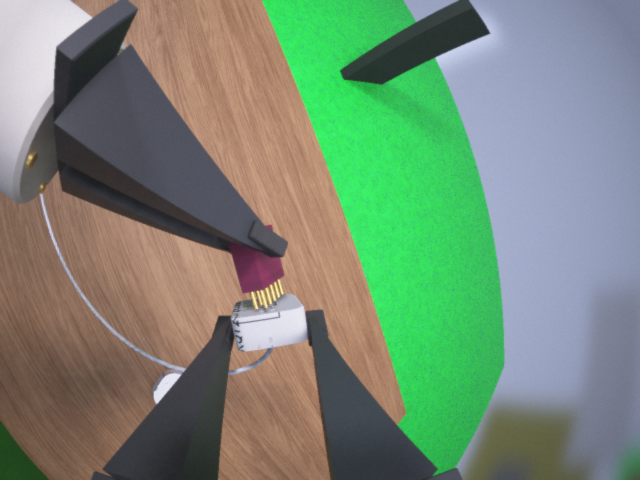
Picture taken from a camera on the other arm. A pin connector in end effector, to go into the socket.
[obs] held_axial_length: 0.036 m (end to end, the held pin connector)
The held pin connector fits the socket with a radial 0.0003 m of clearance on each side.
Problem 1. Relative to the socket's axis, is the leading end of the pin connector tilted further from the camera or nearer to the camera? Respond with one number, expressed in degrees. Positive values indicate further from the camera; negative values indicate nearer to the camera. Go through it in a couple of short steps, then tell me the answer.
If it were straight, the pin connector would be seen about 77° from end-on
It's seen about 77° from end-on
Its rear end leans 77 - 77 = 0°
Answer: 0
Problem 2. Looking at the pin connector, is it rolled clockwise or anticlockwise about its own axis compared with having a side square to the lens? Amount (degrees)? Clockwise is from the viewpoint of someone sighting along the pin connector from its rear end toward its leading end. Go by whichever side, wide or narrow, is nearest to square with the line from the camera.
28 degrees clockwise
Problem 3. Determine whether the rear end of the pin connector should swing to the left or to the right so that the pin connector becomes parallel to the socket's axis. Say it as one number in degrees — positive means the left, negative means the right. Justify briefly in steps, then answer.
Leading end at (269, 300)
20 mm back along its center line: (259, 261)
If it were straight, that would be at (263, 260)
The difference has a component of 4.8 px to the left
At about 2.06 px/mm, that's 4.8 / 2.06 = 2.3 mm
Its rear end leans asin(2.3 / 20) = 7° that way, so its leading end points to the right
Answer: -7
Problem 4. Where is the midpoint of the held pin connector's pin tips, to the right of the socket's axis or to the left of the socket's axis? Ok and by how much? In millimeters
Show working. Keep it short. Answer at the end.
Leading end at (269, 300), socket at (267, 305)
Gap along the axis ≈ 2.5 mm
Pushed straight in, it lands at (270, 305)
Its miss has a component of 3.4 px to the right
Scale that way ≈ 2.01 px/mm
Offset = 3.4 / 2.01 = 1.7 mm
Answer: 1.7 mm right
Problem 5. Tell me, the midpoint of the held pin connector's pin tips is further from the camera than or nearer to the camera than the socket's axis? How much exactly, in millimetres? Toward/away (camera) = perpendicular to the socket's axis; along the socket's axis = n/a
1.0 mm nearer
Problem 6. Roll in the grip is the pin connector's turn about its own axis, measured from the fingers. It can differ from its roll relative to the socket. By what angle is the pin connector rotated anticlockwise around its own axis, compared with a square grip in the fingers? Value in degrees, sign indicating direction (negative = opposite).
25
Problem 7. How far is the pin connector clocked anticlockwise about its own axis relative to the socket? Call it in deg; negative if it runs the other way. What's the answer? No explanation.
-28
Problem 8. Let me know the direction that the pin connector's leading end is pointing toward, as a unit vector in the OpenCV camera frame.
[0.24, 0.97, 0.06]
